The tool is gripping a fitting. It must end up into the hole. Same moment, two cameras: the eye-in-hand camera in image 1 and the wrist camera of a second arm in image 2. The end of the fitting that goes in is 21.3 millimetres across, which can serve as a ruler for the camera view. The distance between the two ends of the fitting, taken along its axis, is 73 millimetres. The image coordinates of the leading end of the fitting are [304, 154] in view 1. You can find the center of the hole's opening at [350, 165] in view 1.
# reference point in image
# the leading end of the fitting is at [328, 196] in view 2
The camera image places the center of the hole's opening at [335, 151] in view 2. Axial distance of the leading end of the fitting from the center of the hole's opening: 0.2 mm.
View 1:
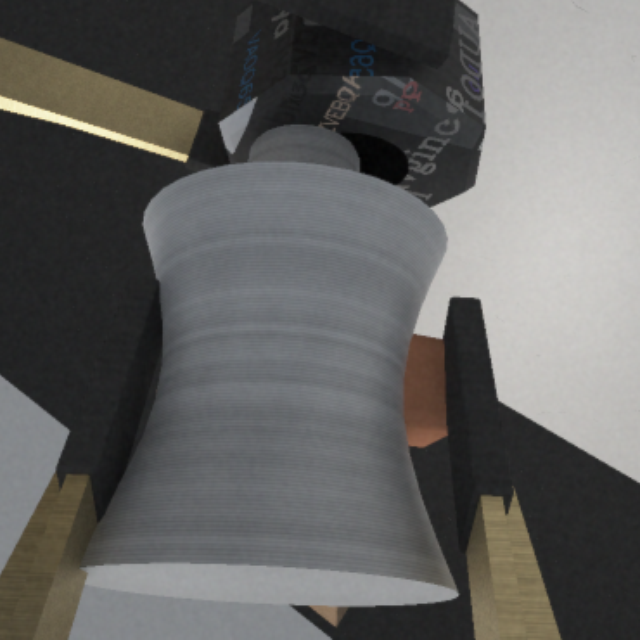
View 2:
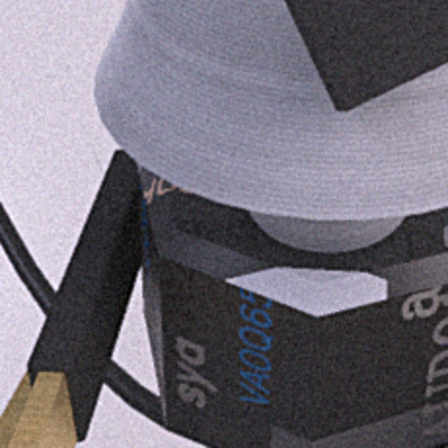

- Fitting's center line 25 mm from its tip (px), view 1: [293, 273]
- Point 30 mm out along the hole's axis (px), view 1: [343, 309]
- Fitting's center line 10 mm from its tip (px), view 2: [331, 130]
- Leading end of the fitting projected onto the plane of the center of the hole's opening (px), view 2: [328, 197]
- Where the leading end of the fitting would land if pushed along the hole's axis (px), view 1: [304, 153]
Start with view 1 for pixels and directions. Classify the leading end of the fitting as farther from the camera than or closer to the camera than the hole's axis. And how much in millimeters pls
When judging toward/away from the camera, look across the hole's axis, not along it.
3.2 mm closer
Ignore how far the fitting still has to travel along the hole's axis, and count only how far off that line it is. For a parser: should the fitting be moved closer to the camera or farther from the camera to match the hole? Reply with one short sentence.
It should be moved farther from the camera.
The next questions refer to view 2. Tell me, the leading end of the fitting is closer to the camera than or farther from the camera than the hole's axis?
Closer
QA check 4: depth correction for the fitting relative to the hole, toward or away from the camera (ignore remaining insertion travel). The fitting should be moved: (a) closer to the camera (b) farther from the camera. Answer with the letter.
b
